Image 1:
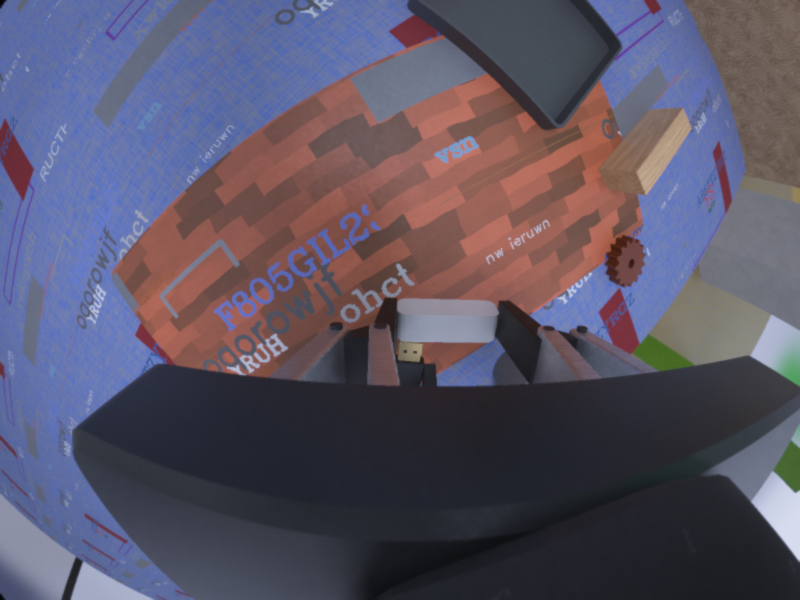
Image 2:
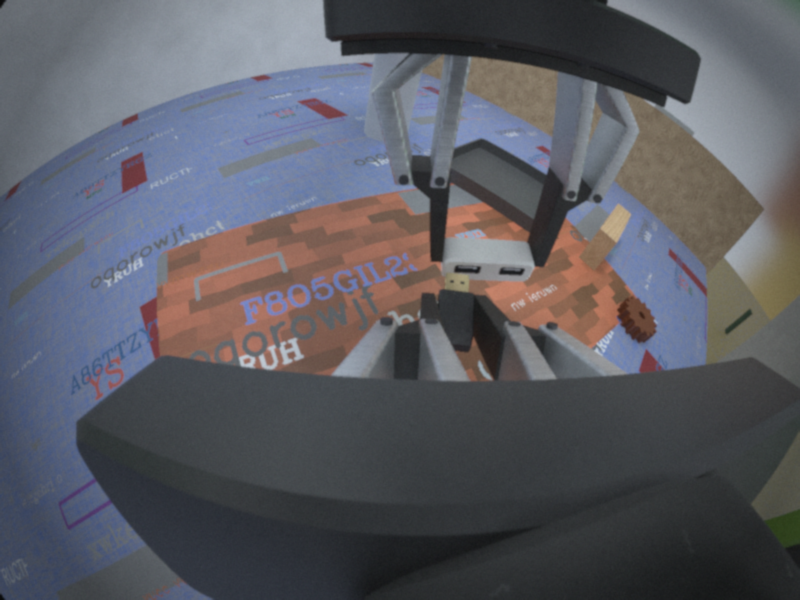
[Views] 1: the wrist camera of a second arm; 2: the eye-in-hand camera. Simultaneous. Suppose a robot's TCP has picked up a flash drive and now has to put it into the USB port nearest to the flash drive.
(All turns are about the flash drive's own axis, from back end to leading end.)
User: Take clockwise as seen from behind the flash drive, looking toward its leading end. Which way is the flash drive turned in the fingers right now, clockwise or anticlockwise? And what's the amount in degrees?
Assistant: 0°
